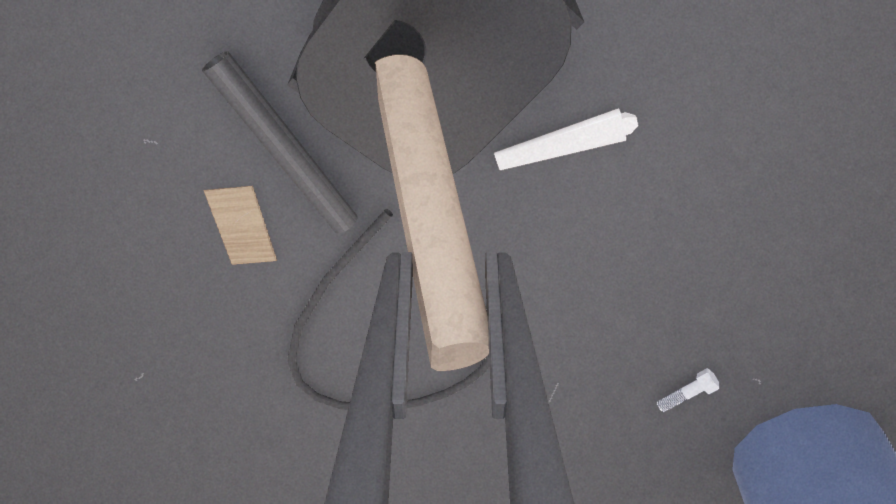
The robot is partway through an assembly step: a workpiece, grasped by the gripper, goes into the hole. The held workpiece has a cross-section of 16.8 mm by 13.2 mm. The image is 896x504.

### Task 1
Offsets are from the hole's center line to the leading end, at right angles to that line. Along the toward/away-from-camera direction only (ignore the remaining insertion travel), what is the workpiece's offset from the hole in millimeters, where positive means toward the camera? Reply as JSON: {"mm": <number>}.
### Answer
{"mm": 2.0}
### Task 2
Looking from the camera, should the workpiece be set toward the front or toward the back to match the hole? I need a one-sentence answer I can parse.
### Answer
It should be set toward the back.
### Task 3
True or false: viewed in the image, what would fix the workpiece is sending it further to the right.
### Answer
False
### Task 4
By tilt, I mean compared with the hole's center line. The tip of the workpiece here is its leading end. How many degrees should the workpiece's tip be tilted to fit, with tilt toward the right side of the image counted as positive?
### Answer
15°
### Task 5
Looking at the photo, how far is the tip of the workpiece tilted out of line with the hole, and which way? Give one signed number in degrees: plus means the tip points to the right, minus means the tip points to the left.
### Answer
-15°
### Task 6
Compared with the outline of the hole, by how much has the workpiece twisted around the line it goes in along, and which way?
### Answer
Anticlockwise, 40°.
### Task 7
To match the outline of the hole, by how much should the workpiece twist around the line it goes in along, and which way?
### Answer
Clockwise, 40°.
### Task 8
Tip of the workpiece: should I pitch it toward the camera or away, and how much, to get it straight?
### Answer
Away, 20°
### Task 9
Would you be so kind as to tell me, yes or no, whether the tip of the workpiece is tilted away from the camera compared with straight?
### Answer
No
